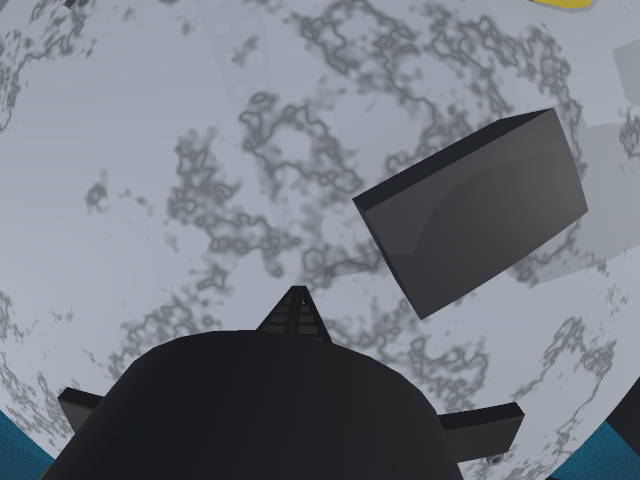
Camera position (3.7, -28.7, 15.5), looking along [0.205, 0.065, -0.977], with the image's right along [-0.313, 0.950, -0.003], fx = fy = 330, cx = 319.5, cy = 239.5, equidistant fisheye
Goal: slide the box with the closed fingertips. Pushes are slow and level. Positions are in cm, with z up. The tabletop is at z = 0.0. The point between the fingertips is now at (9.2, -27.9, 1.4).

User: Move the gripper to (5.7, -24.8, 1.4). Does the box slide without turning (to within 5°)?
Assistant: Yes.

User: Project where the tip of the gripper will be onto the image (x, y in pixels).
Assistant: (391, 241)

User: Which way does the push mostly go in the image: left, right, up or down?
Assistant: right

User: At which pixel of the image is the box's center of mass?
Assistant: (470, 203)
